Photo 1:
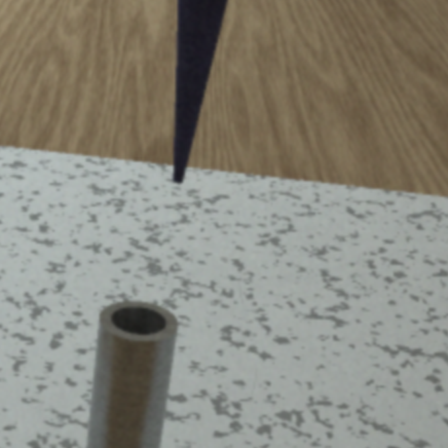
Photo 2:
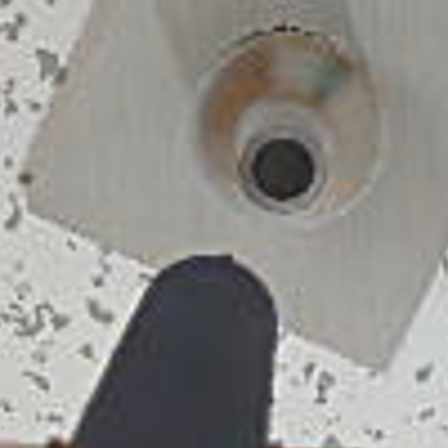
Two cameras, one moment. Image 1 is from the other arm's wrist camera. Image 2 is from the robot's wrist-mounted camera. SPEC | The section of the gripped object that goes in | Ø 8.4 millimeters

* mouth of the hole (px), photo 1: (138, 320)
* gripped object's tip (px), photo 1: (177, 181)
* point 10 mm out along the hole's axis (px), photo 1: (145, 265)
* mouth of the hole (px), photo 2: (283, 169)
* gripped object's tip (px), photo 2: (225, 258)
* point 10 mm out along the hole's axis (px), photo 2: (282, 179)
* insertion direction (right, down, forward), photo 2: [0.03, -0.20, 0.98]
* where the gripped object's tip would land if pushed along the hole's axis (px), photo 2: (233, 230)
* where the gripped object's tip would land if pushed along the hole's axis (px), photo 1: (162, 291)
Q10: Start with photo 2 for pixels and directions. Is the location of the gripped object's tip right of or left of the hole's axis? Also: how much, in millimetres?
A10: left, 7.1 mm
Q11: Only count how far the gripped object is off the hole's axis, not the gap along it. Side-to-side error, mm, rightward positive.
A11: -7.1 mm
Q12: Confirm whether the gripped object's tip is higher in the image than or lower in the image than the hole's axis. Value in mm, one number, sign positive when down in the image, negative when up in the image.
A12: 8.8
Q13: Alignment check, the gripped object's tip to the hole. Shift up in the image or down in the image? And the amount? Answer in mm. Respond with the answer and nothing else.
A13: up, 8.8 mm
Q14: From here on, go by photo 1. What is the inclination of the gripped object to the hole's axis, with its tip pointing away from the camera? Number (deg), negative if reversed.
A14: 0.0
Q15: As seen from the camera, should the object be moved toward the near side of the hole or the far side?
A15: near
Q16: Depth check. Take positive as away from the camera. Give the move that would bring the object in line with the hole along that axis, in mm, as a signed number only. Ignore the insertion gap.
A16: -10.8
